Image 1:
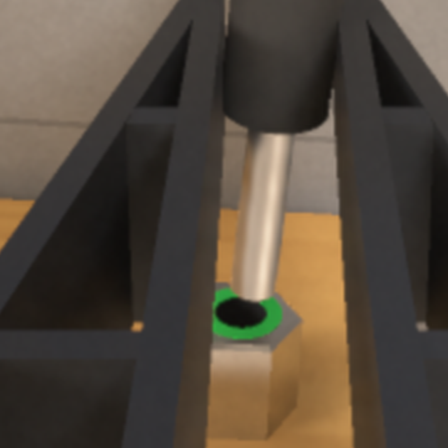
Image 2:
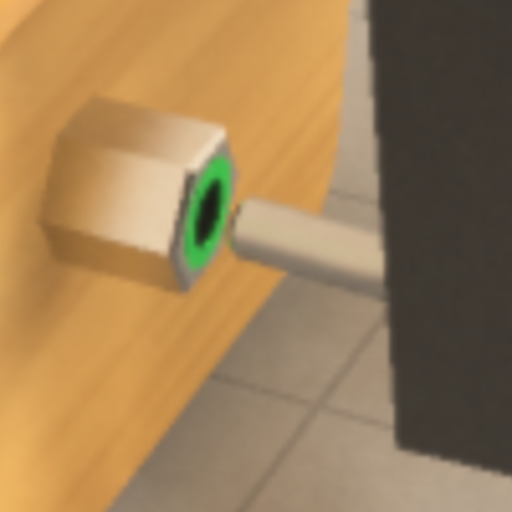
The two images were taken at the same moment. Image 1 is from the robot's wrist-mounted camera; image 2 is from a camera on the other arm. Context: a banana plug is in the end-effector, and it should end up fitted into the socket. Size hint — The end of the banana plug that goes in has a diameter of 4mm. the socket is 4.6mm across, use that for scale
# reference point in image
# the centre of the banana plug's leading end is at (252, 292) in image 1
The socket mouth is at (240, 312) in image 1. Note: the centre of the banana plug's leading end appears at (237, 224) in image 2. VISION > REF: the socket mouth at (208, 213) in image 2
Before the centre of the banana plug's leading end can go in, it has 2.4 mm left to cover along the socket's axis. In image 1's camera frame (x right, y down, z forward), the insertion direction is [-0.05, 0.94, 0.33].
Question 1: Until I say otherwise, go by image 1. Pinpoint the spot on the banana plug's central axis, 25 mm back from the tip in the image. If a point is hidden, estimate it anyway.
(283, 29)
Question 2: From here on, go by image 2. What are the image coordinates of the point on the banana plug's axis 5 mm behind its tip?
(308, 245)
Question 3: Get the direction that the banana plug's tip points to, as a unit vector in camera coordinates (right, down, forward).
[-0.87, -0.35, 0.34]
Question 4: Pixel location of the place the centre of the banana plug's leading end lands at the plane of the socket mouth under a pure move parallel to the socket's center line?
(202, 215)
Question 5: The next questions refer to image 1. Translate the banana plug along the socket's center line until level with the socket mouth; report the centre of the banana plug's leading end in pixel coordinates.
(251, 315)
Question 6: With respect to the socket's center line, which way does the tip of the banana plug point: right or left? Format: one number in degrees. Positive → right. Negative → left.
-3
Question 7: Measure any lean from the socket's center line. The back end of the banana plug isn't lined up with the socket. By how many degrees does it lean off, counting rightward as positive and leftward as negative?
+3°
